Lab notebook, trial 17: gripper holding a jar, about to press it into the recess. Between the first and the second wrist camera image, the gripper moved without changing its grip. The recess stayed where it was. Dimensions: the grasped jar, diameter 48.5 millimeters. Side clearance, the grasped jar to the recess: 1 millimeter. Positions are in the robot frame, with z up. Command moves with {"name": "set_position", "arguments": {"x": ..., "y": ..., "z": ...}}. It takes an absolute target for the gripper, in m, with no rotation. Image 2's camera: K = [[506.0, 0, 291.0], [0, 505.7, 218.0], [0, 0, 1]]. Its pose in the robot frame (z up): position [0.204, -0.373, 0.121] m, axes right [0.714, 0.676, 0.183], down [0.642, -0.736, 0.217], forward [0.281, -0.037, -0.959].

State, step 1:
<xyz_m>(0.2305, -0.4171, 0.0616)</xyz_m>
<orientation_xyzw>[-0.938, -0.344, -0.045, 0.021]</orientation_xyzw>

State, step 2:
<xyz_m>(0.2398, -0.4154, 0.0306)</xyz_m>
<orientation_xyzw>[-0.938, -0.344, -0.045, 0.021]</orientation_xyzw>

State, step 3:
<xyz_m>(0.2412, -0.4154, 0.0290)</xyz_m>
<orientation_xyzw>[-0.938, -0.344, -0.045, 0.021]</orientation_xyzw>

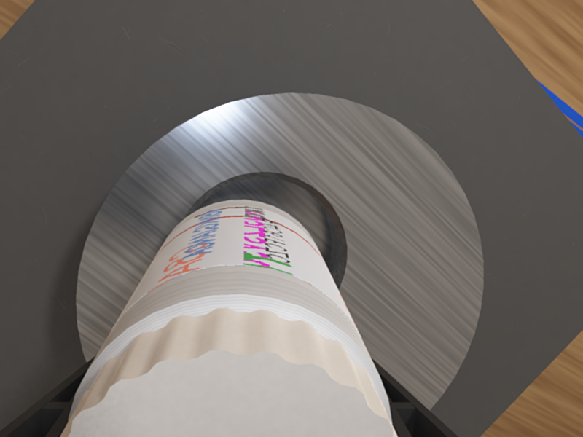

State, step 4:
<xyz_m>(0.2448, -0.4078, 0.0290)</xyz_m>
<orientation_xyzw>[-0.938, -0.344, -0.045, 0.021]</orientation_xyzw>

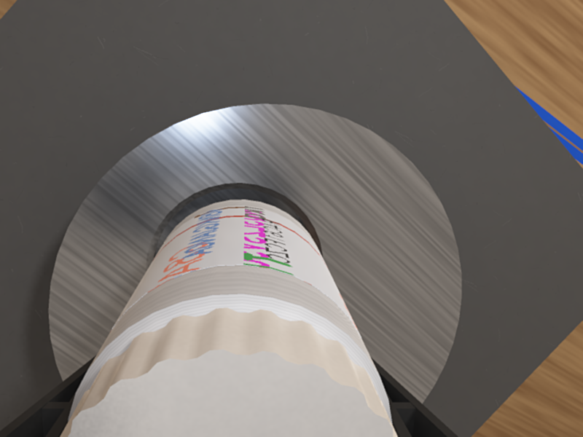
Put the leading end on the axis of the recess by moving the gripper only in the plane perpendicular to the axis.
{"name": "set_position", "arguments": {"x": 0.2447, "y": -0.4080, "z": 0.0290}}
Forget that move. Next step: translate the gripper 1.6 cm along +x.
{"name": "set_position", "arguments": {"x": 0.2608, "y": -0.4078, "z": 0.0290}}
